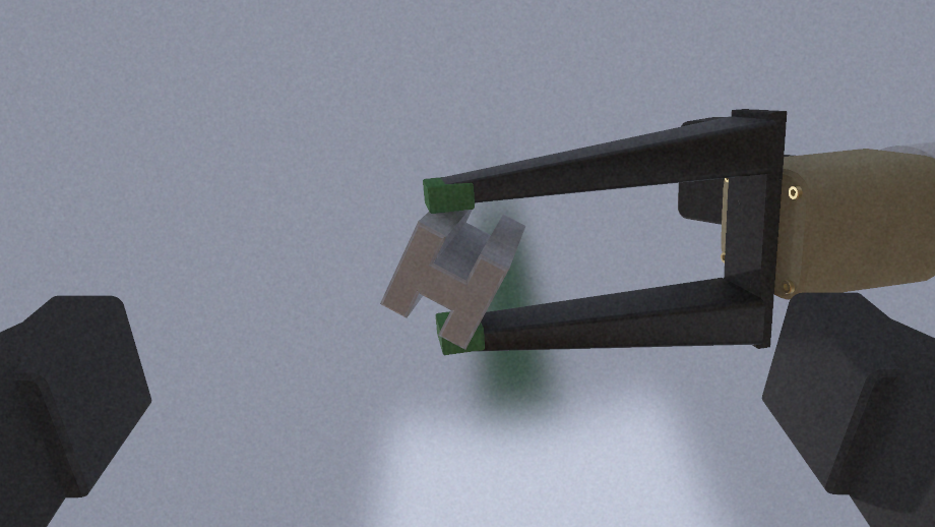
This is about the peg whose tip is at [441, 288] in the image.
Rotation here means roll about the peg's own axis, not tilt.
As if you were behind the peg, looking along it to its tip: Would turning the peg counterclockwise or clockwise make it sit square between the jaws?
Clockwise
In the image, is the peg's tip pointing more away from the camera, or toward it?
Toward
